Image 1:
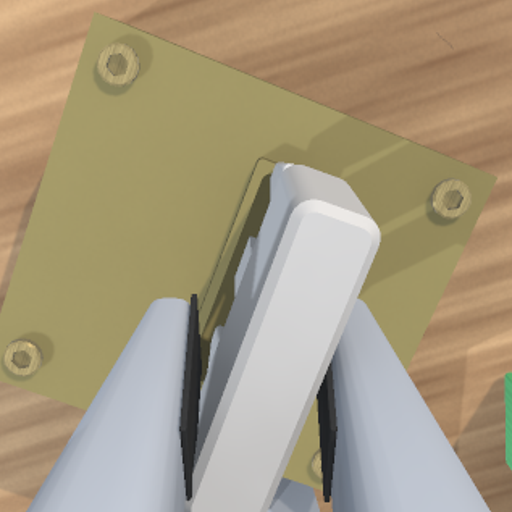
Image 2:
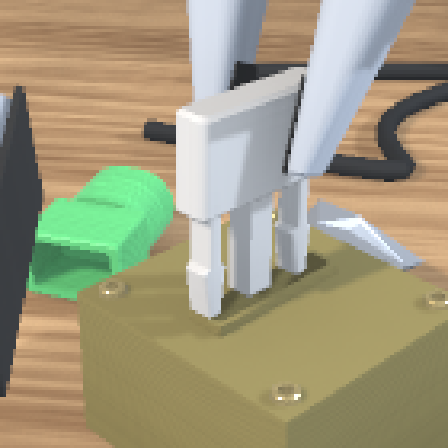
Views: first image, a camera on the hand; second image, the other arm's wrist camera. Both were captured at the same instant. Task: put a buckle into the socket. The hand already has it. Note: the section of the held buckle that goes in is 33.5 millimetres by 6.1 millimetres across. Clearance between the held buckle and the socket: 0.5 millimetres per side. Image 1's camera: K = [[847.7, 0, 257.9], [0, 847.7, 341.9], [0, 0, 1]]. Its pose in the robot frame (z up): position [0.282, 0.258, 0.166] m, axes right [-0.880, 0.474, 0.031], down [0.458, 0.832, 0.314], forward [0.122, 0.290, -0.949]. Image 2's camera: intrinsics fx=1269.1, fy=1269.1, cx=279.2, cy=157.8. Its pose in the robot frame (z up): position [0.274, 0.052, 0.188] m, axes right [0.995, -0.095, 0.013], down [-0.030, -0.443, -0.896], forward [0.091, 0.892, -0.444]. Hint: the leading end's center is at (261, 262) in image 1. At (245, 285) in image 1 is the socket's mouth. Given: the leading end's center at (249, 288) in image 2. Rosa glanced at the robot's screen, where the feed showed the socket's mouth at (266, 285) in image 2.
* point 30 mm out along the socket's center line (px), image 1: (249, 347)
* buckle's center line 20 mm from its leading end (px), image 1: (266, 303)
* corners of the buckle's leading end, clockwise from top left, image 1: (276, 160), (316, 175), (247, 355), (210, 343)
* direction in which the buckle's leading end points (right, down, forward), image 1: [-0.03, -0.36, 0.93]
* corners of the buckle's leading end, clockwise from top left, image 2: (189, 307), (285, 259), (305, 269), (209, 318)
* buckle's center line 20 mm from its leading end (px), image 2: (251, 205)
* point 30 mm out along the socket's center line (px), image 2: (267, 162)
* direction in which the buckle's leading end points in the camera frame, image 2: [-0.03, 0.91, 0.41]
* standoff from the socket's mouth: 1 mm
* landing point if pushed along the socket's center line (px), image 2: (249, 291)
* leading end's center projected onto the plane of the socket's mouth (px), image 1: (261, 261)

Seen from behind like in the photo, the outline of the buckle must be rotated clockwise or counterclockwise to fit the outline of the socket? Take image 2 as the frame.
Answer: clockwise

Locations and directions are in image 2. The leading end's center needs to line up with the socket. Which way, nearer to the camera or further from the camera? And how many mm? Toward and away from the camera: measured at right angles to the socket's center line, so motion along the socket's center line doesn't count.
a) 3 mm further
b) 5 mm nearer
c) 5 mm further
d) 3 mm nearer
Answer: a

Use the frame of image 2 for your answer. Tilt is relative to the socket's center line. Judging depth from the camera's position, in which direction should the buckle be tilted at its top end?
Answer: Toward the camera's position

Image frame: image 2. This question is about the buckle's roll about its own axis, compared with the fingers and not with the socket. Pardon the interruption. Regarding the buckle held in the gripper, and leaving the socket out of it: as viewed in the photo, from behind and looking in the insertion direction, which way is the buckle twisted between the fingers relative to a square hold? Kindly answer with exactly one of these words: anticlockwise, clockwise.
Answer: clockwise

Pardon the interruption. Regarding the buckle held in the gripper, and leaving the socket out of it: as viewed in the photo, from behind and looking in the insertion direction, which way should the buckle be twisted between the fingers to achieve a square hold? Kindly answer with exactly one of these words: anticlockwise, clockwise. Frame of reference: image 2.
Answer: anticlockwise

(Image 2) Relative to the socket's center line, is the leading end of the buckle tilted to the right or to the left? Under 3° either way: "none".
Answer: none

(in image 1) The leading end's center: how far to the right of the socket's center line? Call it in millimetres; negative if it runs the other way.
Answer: 2

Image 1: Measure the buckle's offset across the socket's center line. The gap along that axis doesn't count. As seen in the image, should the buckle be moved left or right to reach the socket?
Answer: Left
